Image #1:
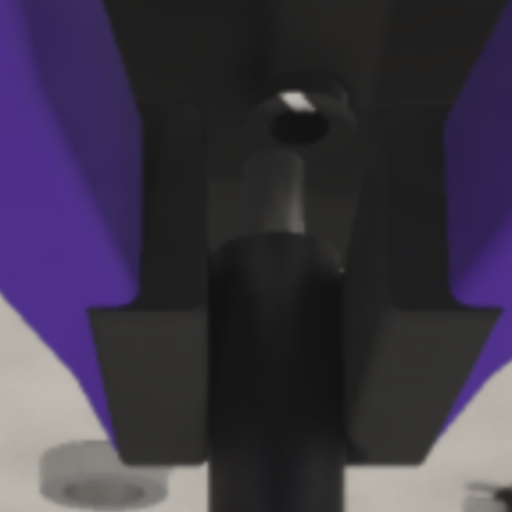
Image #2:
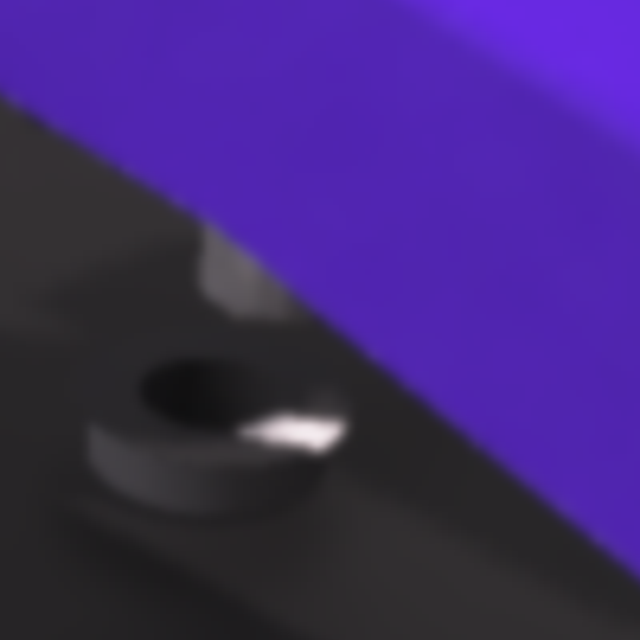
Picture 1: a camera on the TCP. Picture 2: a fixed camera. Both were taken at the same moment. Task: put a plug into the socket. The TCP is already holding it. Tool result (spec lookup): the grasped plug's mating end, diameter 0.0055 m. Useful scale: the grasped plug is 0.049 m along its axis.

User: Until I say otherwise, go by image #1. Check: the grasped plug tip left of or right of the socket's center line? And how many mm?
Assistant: 2 mm left

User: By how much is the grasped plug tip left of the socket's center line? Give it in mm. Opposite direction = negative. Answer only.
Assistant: +2

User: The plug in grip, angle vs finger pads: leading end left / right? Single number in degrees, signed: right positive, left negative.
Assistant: 0
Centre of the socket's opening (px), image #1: [298, 127]
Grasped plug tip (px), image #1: [273, 156]
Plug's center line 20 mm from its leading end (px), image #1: [275, 356]
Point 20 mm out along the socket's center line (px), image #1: [301, 324]
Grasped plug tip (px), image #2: [269, 303]
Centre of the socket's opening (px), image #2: [212, 395]
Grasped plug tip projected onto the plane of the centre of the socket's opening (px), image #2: [263, 378]
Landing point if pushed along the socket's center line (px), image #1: [272, 125]
